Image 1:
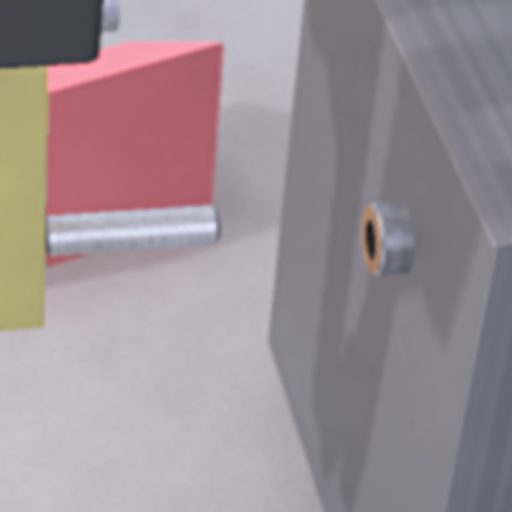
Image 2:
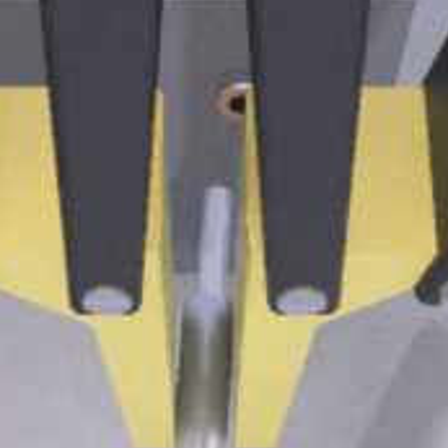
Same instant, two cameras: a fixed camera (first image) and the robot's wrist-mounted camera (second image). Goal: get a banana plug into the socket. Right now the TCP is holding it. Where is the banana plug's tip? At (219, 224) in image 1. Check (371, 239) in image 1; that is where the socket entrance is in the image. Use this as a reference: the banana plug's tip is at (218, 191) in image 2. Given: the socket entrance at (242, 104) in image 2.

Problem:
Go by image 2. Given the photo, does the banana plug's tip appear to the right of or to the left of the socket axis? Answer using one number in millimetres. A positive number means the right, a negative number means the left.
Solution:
-3.7
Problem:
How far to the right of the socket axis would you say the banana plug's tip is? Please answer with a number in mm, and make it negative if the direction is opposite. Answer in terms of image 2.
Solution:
-3.7
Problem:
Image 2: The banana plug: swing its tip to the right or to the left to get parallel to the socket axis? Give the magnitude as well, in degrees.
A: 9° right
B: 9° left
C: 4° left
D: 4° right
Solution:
C
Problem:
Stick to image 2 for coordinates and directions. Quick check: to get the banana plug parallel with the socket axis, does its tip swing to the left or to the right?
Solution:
left
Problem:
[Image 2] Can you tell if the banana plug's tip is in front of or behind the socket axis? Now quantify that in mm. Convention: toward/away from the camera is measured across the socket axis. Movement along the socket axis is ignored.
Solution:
in front, 0.6 mm
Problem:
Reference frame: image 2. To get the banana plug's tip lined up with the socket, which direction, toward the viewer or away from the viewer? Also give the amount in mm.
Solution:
away, 0.6 mm
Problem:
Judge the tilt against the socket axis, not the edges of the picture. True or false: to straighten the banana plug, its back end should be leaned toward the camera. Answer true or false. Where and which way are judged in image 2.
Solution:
true
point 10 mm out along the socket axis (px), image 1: (276, 246)
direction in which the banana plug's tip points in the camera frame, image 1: [0.99, -0.07, 0.11]
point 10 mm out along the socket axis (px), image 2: (243, 161)
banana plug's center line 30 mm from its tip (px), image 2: (203, 387)
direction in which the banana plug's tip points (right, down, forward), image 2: [0.07, -0.96, 0.28]
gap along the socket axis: 15.2 mm
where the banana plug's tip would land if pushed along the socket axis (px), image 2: (217, 102)
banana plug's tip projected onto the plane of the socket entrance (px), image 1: (362, 214)
